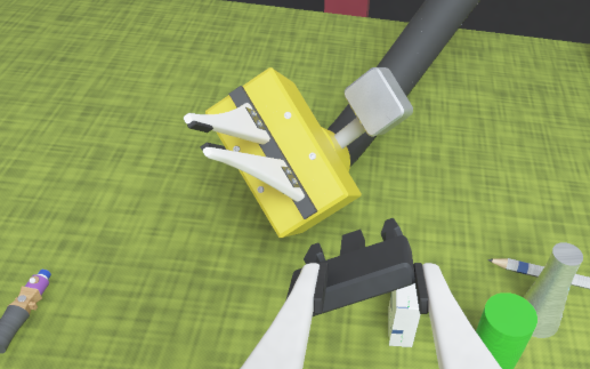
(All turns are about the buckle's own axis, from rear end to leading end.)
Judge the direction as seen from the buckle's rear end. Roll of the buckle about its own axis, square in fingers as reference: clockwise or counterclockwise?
counterclockwise
